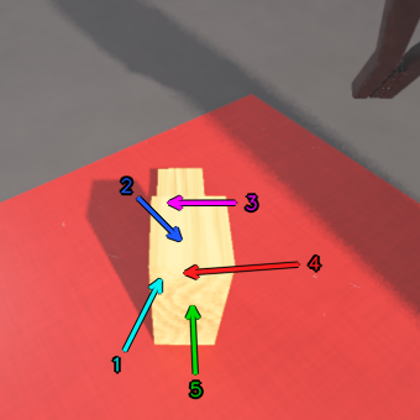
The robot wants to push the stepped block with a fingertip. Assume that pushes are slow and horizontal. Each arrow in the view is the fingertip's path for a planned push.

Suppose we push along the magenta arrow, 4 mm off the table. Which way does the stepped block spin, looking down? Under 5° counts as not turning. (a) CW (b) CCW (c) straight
b
